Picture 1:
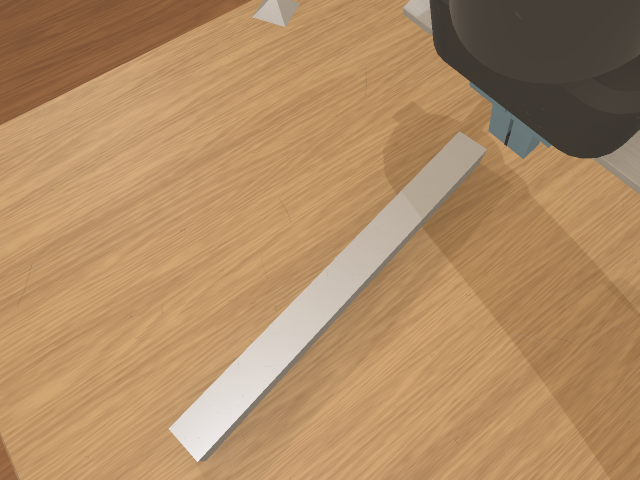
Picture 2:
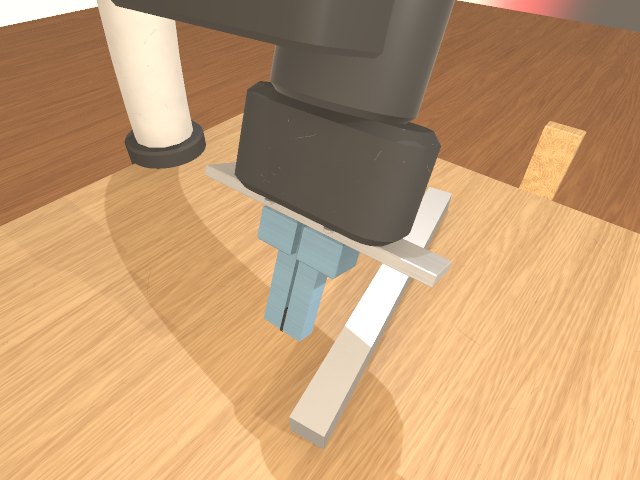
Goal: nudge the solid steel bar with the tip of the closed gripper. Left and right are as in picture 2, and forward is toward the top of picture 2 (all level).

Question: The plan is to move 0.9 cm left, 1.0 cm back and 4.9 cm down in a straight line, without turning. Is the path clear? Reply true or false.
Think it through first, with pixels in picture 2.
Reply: Path of the gripper's tip: [287, 326] to [276, 387]
Height above the table: 6.8 cm to 2.0 cm
Nothing is in the way.
Answer: true
